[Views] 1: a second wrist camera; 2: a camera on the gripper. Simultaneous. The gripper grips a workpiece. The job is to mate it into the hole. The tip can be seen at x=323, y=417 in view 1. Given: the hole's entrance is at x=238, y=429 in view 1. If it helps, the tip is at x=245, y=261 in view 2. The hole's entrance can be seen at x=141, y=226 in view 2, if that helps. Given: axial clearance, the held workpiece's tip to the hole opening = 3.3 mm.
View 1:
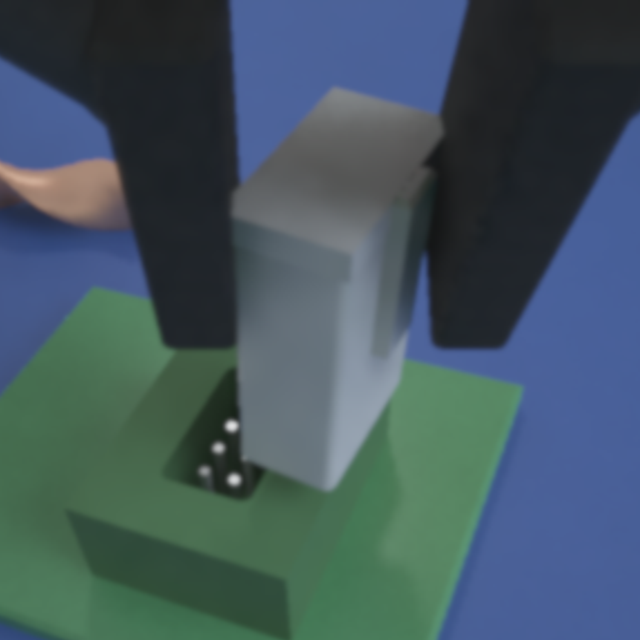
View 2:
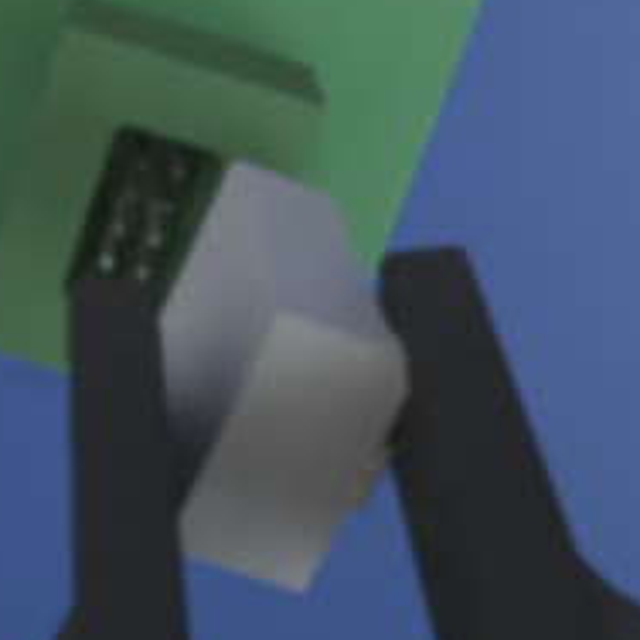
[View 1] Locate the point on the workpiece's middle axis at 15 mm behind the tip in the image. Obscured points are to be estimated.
x=333, y=273
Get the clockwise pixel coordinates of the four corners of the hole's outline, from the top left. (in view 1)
x=229, y=365, x=313, y=386, x=248, y=503, x=157, y=476
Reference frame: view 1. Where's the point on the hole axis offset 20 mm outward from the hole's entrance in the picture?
x=213, y=237
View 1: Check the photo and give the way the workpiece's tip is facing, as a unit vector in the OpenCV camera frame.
[0.00, 0.57, 0.82]
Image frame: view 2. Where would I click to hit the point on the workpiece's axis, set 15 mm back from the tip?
x=272, y=373
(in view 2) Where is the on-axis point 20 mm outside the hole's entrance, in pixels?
x=134, y=363
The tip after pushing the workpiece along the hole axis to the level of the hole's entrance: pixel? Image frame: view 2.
x=242, y=242
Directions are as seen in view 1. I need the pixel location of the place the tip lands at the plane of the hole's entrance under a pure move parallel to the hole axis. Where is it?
x=323, y=442
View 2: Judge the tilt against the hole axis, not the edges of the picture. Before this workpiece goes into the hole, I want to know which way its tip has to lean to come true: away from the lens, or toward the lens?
Away from the lens
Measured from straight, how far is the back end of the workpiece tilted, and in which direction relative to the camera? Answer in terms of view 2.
2°, away from the camera
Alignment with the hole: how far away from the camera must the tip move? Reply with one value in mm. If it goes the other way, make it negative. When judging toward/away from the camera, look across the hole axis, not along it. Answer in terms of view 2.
-1.7
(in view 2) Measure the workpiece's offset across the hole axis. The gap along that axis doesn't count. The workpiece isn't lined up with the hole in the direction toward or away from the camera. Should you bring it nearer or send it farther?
Nearer
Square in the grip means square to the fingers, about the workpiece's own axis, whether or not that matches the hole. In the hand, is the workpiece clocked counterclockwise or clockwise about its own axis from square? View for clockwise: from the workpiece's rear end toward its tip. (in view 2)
clockwise
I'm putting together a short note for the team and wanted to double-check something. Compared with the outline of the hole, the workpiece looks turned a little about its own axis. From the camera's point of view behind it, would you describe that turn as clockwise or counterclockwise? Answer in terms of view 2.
Clockwise
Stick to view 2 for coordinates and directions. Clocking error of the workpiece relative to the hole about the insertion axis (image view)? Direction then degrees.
CW 5 deg
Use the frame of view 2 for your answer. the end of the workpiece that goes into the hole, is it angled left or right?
left
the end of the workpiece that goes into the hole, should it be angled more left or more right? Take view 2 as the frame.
right
